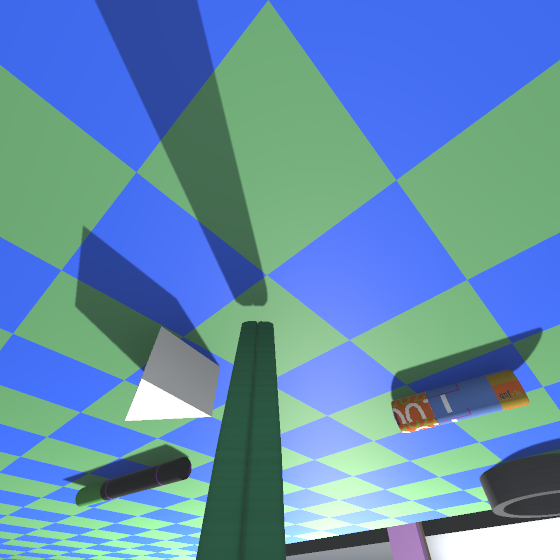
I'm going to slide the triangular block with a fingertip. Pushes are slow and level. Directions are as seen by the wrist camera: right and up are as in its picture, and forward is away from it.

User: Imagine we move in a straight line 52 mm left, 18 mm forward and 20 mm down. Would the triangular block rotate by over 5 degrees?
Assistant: Yes
